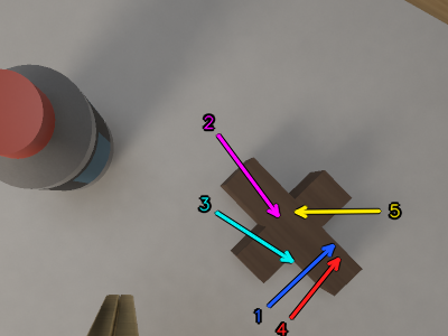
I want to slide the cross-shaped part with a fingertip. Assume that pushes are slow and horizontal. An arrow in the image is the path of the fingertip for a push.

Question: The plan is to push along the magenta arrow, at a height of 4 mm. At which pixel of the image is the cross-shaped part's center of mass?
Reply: (288, 225)

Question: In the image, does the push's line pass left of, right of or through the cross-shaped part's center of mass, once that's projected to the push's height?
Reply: Through it

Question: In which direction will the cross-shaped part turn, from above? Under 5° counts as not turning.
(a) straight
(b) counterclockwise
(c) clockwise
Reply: a
